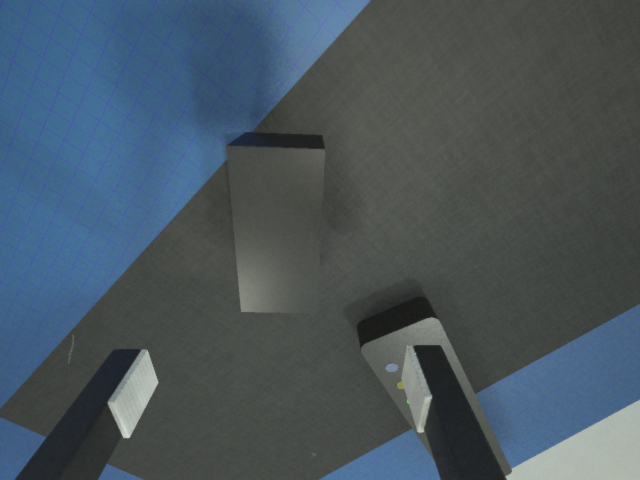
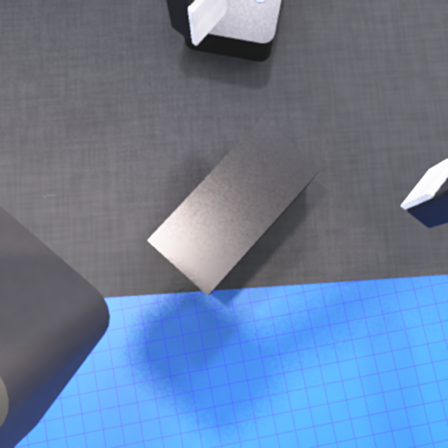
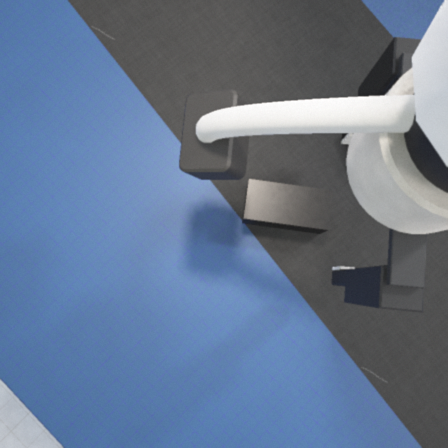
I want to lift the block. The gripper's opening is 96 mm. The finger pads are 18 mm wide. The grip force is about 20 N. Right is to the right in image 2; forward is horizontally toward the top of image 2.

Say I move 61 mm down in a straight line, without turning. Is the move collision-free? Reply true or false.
false
